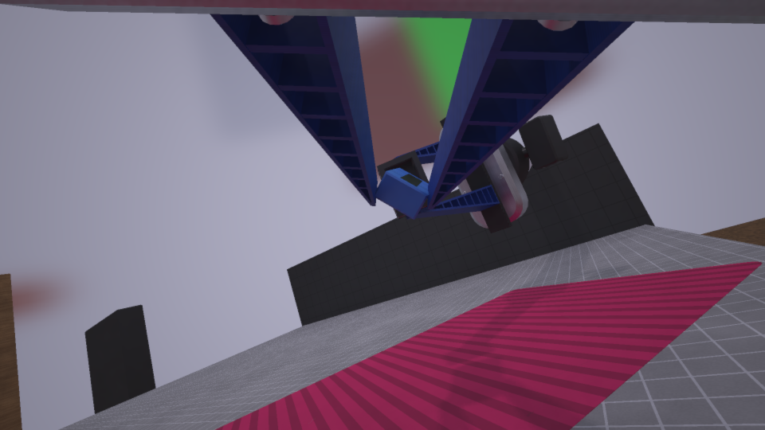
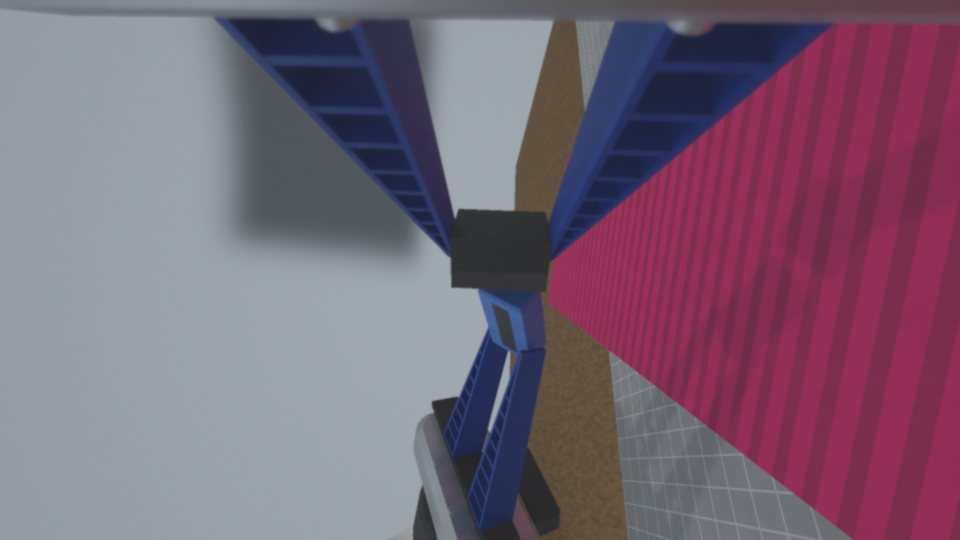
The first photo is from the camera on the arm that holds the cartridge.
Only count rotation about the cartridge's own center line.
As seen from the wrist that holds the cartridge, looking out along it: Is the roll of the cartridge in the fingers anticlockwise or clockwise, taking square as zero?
clockwise

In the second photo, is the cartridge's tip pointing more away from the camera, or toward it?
toward
